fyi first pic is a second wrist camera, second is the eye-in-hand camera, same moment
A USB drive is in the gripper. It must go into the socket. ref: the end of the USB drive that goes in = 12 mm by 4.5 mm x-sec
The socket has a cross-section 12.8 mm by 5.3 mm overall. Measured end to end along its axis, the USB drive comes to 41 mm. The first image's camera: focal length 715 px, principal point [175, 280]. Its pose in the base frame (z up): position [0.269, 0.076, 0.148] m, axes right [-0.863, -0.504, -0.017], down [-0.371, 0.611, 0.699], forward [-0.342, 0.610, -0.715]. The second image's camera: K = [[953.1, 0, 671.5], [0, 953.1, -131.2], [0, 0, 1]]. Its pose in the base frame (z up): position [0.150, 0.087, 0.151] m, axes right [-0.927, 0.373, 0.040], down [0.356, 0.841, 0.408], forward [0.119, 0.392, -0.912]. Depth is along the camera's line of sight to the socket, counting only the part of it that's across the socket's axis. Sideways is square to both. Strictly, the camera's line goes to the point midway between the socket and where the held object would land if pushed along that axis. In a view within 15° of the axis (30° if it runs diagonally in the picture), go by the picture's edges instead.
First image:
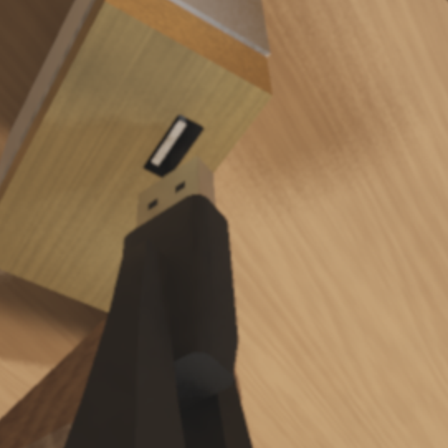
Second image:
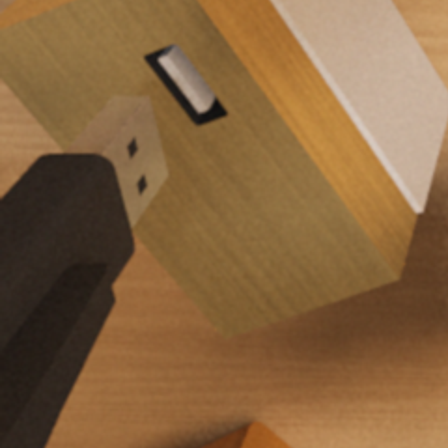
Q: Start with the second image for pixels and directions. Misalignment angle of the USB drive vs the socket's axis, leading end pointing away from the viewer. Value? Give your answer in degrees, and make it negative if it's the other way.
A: 1.0

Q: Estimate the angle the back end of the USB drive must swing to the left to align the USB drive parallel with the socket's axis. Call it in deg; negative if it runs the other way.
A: -1.9

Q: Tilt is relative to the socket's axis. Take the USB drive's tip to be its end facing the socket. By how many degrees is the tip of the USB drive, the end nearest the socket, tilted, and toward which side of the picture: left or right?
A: 1.9° to the right

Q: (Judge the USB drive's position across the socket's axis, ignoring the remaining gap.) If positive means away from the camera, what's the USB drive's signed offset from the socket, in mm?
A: -0.6 mm

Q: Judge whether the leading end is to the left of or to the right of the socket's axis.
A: Left

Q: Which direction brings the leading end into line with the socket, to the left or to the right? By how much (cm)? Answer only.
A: Right, 0.10 cm

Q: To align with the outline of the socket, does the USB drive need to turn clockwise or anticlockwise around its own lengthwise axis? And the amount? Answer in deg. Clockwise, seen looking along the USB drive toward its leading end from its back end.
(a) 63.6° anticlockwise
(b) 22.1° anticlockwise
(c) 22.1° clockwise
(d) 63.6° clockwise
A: b

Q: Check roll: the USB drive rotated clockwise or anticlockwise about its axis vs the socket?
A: Clockwise
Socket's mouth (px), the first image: [172, 148]
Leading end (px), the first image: [175, 183]
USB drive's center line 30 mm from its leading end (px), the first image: [175, 319]
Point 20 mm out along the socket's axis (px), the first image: [170, 223]
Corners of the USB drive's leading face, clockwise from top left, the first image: [137, 193], [197, 154], [214, 173], [154, 211]
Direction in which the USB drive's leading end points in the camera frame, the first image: [0.00, -0.67, 0.74]
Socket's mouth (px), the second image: [186, 86]
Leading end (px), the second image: [141, 135]
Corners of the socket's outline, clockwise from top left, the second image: [141, 56], [176, 42], [230, 114], [196, 127]
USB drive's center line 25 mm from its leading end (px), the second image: [16, 297]
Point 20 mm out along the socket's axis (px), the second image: [112, 193]
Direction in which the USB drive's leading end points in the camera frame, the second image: [-0.02, -0.38, 0.93]
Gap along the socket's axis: 1.14 cm
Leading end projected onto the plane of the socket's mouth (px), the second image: [181, 79]
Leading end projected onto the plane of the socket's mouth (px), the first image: [176, 143]
